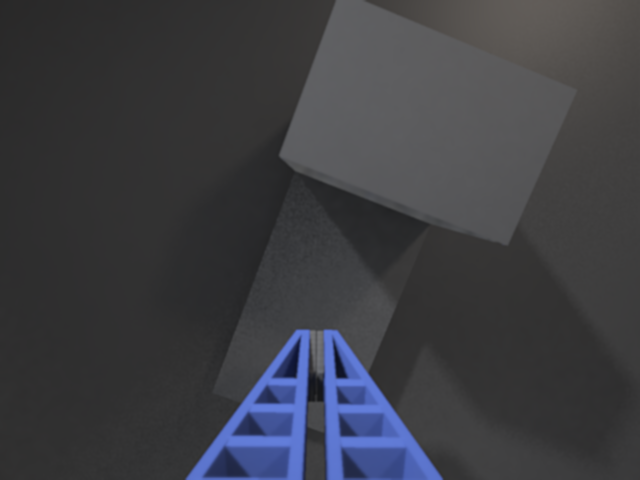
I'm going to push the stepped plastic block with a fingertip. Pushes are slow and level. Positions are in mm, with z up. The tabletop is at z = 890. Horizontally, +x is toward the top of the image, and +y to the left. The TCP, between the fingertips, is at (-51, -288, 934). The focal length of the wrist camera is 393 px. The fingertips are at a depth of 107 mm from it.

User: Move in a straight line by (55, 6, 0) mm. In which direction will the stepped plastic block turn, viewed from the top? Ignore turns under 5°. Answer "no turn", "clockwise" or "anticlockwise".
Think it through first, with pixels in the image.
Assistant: The push goes from (316, 344) to (294, 136).
In the image, it goes mostly up.
The center of mass is at (363, 208). Projected to the push's height, it's at (372, 211).
The push's line passes left of the center of mass.
Pushing up, left of the center of mass, turns it clockwise.
Answer: clockwise

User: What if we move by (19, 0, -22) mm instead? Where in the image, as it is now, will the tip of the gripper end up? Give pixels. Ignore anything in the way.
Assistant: (316, 260)

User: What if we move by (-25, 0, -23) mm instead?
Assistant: (317, 388)
